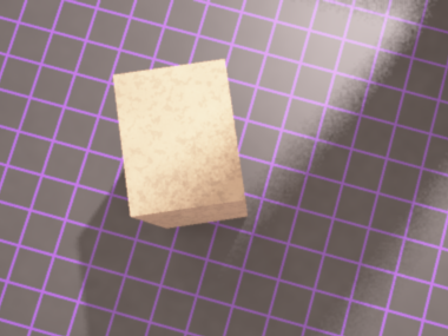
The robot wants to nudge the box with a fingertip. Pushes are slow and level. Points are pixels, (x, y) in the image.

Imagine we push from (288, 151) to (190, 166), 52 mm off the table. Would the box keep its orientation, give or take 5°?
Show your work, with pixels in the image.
In the image, it goes mostly left.
The center of mass is at (191, 156). Projected to the push's height, it's at (187, 150).
The push's line passes below the center of mass.
Pushing left, below the center of mass, turns it clockwise.
Answer: No
